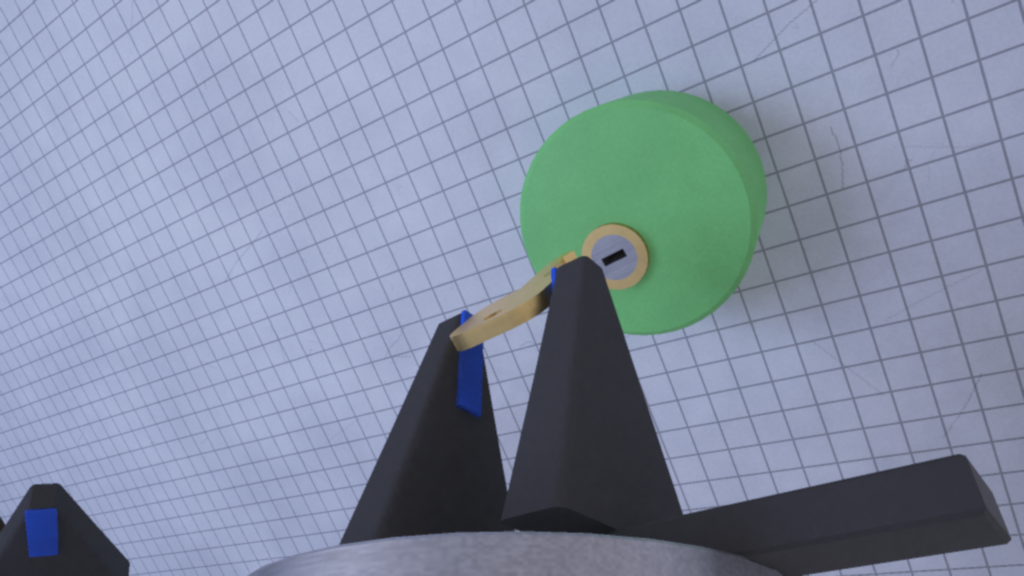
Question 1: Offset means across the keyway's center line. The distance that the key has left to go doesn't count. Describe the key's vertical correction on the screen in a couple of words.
Move it down

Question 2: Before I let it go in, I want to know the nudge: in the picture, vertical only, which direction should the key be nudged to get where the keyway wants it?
Down

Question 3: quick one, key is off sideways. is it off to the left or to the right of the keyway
to the left

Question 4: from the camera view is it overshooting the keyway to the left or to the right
to the left

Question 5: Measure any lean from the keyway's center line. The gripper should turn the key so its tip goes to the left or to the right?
So the tip goes to the right.

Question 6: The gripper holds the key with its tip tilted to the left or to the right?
The tip is tilted to the left.
